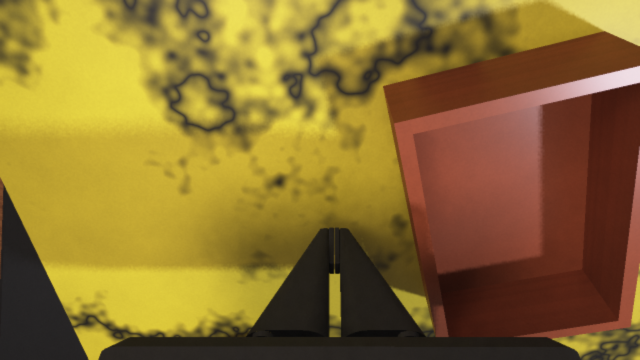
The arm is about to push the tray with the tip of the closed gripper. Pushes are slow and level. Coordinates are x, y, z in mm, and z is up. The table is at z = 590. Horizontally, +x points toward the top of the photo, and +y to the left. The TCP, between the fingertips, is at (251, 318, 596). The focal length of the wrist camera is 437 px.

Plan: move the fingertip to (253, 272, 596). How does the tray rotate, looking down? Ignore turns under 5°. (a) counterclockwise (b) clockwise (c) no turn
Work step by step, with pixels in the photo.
The push goes from (334, 232) to (470, 231).
In the photo, it goes mostly right.
The center of mass is at (508, 205). Projected to the push's height, it's at (504, 199).
The push's line passes below the center of mass.
Pushing right, below the center of mass, turns it counterclockwise.
Answer: a
